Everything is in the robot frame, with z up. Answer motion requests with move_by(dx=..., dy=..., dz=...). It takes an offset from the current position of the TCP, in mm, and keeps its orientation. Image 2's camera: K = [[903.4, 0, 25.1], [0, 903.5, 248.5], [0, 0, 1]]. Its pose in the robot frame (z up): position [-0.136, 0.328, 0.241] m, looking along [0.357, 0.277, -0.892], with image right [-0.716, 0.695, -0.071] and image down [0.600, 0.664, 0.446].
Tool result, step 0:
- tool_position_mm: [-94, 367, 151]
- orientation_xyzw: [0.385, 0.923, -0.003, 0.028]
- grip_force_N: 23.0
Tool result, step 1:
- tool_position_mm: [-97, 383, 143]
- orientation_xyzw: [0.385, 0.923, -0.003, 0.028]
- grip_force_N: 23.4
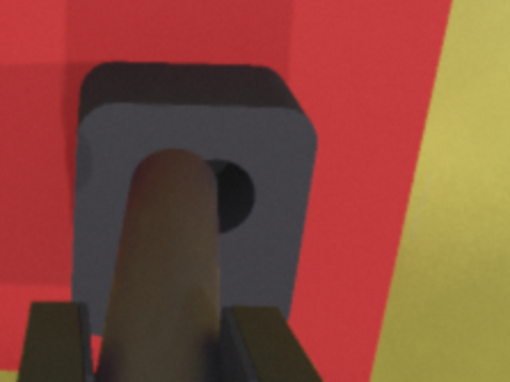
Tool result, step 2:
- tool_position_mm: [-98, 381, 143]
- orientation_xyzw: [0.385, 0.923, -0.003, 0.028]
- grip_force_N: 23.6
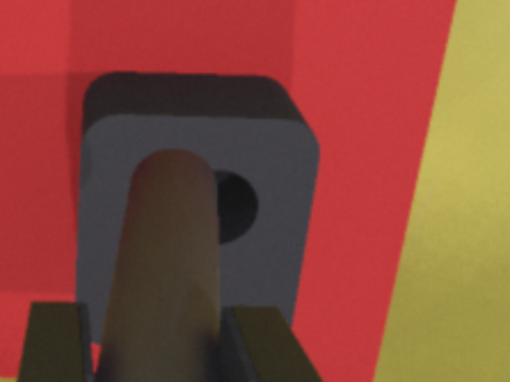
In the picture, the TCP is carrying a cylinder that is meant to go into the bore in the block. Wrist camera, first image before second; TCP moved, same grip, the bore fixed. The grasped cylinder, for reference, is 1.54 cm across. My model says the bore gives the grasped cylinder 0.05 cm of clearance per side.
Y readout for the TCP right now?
381
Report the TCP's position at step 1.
[-97, 383, 143]
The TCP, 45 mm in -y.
move_by(dx=0, dy=-45, dz=0)
